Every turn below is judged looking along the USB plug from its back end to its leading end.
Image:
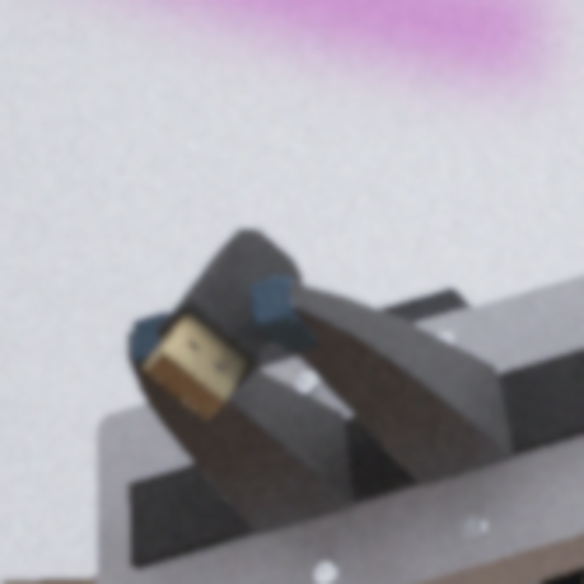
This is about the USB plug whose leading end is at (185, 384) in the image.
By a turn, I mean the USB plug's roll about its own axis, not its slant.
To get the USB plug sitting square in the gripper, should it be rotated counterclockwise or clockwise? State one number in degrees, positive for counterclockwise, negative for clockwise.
+29
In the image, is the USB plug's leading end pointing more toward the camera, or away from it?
Toward
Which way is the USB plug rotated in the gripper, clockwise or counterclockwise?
Clockwise
